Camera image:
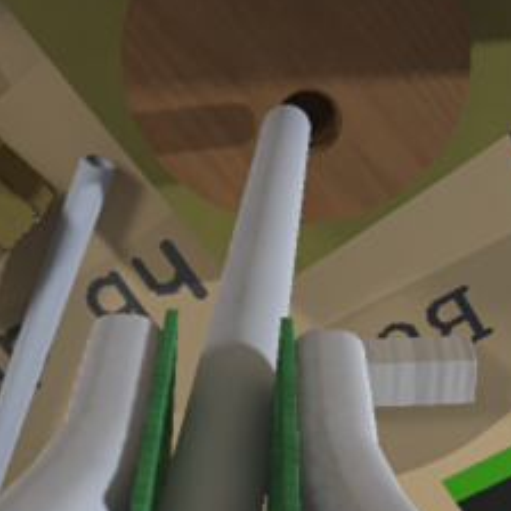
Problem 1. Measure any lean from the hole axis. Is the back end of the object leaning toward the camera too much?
Yes
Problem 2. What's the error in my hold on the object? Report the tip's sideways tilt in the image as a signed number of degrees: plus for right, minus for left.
3°
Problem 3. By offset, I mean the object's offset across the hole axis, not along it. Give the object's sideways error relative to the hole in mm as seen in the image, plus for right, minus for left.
-3.7 mm
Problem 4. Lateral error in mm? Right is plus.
-3.7 mm
